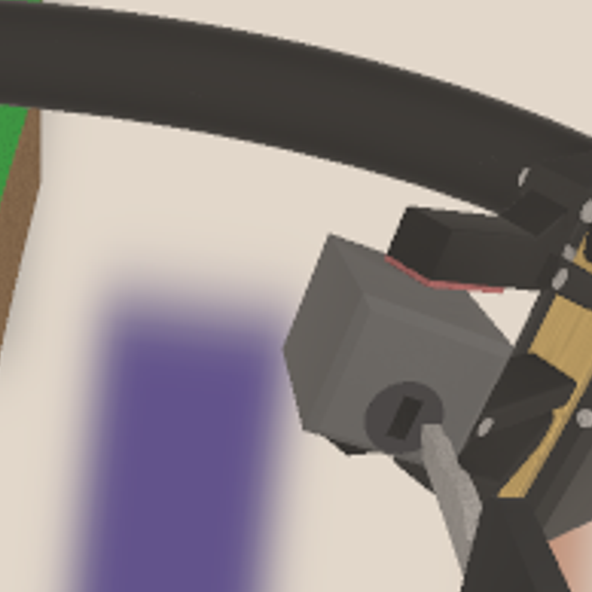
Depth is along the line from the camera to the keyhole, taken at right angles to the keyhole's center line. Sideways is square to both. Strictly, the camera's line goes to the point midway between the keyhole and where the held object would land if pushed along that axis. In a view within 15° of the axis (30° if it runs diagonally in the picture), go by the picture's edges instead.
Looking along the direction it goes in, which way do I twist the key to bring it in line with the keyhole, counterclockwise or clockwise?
Twist it 17° clockwise.

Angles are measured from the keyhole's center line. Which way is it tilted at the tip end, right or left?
right

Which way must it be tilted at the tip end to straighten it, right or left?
left

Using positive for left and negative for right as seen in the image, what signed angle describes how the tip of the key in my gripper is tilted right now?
-3°

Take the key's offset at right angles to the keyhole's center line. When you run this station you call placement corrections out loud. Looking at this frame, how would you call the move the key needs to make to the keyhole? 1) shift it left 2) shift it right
1

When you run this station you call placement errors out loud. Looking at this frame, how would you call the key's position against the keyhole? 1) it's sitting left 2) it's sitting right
2
